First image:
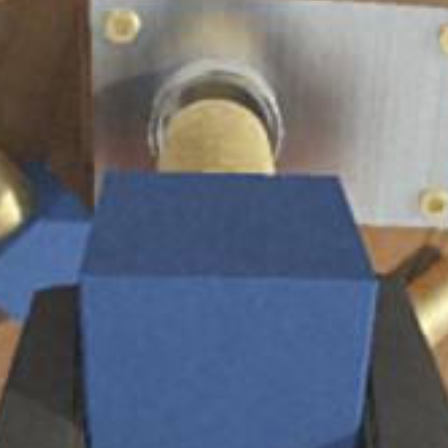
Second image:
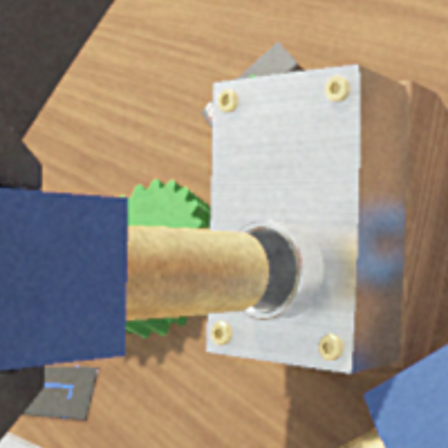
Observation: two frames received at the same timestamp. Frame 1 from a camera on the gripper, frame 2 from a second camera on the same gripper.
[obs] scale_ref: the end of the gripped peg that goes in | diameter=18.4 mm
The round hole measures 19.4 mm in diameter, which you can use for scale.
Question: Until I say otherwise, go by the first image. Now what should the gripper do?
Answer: It's lined up and straight, so push it straight in.
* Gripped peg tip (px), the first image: [214, 151]
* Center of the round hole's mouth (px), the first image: [215, 134]
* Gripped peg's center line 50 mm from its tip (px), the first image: [219, 285]
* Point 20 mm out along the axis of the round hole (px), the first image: [217, 172]
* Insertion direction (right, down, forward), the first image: [-0.04, -0.54, 0.84]
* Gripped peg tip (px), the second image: [235, 271]
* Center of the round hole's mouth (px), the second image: [260, 270]
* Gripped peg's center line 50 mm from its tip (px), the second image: [66, 273]
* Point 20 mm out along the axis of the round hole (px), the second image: [206, 270]
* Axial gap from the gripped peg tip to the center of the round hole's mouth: 9.6 mm
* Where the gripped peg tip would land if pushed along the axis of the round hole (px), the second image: [260, 271]
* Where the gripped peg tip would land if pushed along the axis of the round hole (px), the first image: [213, 134]
